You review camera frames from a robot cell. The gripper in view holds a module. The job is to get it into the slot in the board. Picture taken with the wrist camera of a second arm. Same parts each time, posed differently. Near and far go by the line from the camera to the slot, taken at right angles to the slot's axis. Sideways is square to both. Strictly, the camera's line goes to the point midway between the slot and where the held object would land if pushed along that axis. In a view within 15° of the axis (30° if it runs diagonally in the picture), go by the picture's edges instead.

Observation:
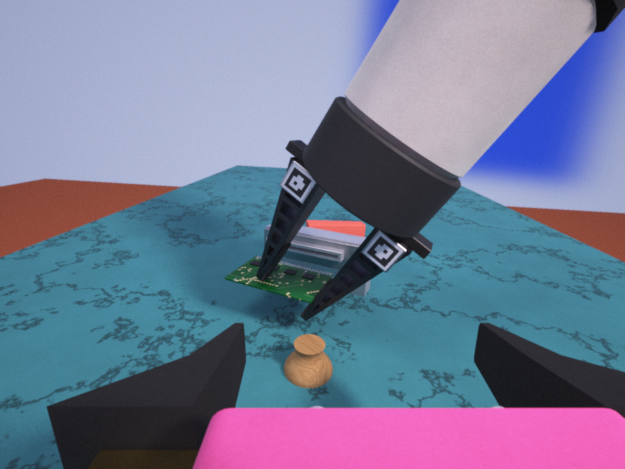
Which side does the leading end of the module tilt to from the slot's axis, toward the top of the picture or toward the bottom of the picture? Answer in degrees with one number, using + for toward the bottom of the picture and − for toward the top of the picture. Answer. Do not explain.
-2
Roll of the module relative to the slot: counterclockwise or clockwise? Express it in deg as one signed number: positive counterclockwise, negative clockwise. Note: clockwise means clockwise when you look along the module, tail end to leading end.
-1
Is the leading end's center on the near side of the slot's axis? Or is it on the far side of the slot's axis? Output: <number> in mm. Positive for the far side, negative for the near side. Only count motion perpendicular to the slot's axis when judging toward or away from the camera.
-4.2
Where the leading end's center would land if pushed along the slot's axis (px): [309, 252]
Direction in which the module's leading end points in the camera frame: [0.38, -0.31, 0.87]

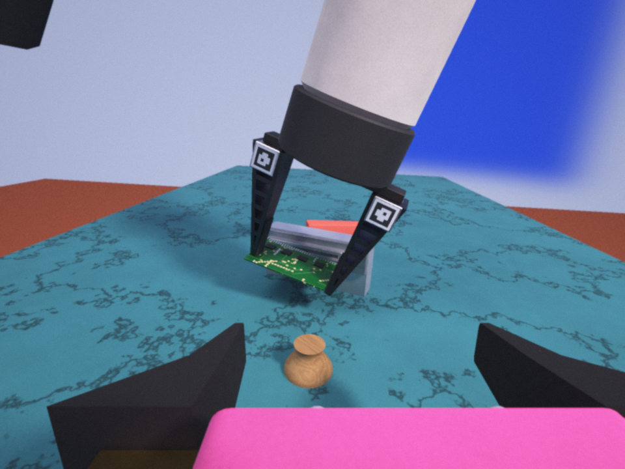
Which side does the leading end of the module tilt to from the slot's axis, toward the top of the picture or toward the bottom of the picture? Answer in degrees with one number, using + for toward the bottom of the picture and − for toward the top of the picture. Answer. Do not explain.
-6
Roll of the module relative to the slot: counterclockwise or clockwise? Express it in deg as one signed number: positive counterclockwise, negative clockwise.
-12
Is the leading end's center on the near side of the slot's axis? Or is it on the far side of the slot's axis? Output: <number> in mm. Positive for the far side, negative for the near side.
-2.1
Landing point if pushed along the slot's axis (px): [304, 250]
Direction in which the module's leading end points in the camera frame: [0.33, -0.35, 0.88]

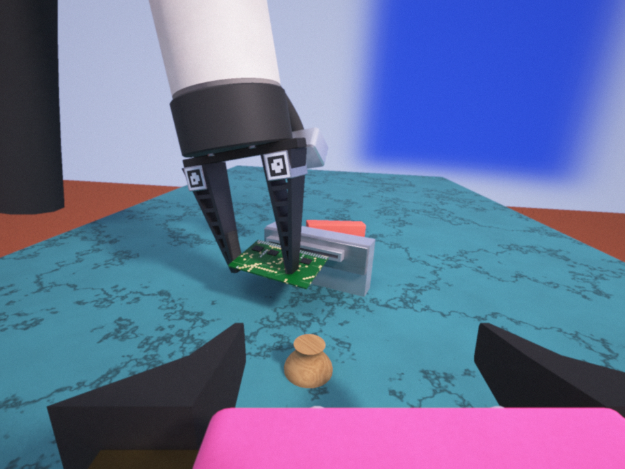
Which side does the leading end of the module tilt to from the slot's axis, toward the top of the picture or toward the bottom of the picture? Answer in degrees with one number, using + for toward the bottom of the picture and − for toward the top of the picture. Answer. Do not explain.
-8
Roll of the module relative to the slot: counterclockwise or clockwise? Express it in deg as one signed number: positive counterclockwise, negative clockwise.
-2
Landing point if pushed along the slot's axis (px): [298, 243]
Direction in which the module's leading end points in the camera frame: [0.40, -0.45, 0.80]

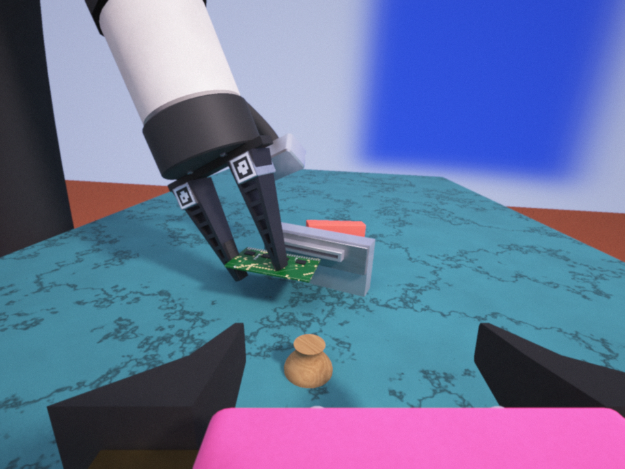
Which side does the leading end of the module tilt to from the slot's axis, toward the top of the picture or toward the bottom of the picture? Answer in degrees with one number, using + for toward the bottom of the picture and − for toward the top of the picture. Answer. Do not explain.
-7
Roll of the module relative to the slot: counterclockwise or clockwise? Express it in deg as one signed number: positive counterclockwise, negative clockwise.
-2
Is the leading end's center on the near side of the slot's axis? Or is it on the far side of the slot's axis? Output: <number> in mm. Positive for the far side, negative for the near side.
10.5
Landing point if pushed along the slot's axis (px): [289, 249]
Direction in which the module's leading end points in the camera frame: [0.22, -0.29, 0.93]

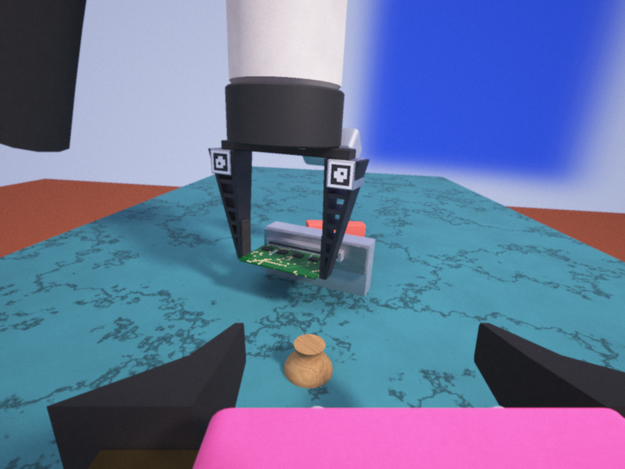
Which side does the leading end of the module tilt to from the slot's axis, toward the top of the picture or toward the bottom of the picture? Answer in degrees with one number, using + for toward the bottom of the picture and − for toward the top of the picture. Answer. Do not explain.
0
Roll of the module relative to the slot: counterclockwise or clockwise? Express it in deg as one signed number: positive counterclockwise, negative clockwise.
0
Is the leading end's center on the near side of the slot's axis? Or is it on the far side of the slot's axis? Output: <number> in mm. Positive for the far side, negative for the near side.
0.0
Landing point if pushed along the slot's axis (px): [301, 249]
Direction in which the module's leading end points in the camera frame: [0.41, -0.28, 0.87]

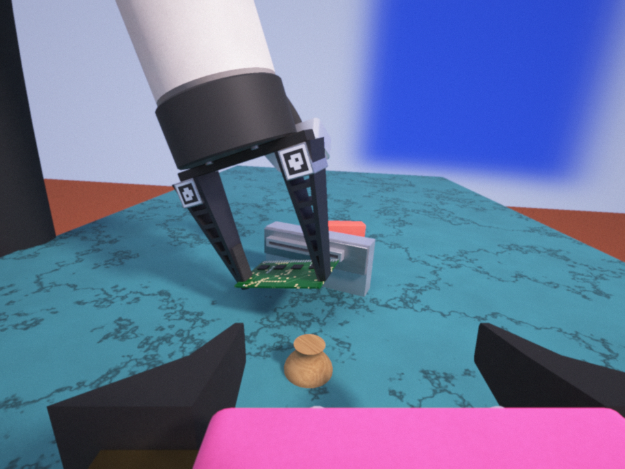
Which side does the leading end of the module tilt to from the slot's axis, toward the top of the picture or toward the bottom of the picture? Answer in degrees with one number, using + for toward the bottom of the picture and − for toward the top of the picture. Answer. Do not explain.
-5
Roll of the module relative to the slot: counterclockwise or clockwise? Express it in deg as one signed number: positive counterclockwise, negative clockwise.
13
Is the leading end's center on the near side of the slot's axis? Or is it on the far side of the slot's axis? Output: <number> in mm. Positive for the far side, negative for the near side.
-8.2
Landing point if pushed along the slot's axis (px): [312, 250]
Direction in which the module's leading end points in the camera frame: [0.36, -0.34, 0.87]

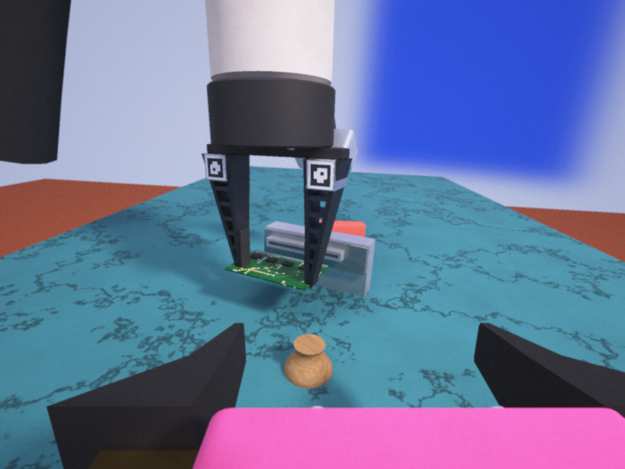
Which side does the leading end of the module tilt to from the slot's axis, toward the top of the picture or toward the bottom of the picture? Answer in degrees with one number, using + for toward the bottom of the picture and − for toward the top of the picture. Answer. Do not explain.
0
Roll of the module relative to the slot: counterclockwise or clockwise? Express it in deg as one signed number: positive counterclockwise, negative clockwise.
0
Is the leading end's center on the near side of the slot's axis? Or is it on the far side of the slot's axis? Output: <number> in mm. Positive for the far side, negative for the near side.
0.4
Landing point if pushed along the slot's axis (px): [301, 250]
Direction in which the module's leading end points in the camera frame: [0.41, -0.28, 0.87]
